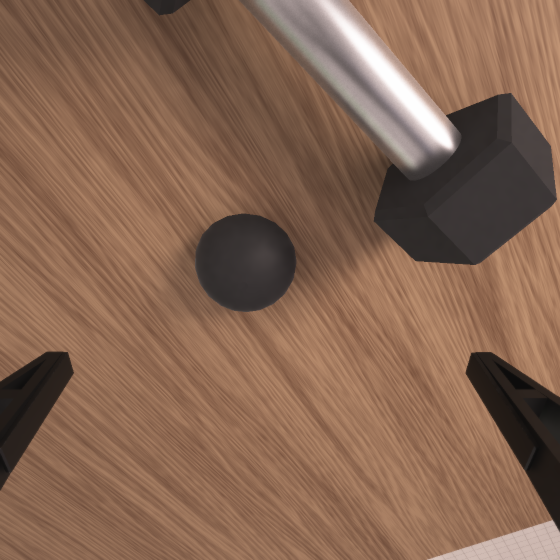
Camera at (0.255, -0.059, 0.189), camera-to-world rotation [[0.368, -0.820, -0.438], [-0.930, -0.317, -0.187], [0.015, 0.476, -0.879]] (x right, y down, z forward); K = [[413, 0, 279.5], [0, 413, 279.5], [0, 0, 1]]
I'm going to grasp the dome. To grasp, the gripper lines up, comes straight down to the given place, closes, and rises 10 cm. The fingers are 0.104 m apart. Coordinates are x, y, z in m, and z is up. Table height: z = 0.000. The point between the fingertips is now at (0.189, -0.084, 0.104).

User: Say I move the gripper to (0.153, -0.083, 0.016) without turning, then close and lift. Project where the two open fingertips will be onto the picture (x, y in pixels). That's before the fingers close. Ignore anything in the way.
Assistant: (136, 298) and (349, 298)

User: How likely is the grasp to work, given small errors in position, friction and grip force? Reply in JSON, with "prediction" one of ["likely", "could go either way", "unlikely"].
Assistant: {"prediction": "unlikely"}
